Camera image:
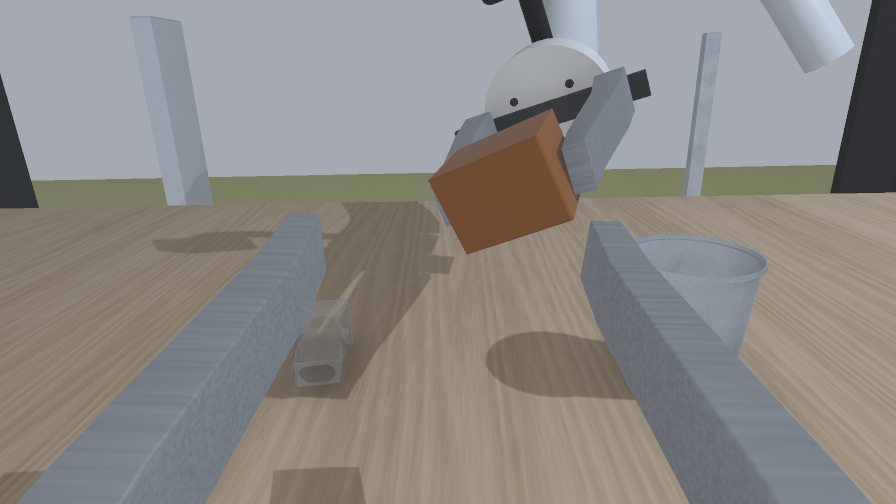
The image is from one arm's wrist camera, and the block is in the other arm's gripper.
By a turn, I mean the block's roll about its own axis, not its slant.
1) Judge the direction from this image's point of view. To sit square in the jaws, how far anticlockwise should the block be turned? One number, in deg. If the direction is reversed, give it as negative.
-6
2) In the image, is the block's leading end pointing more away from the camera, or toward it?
toward
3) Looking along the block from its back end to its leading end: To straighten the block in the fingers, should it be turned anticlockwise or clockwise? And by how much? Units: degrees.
anticlockwise, 6 degrees
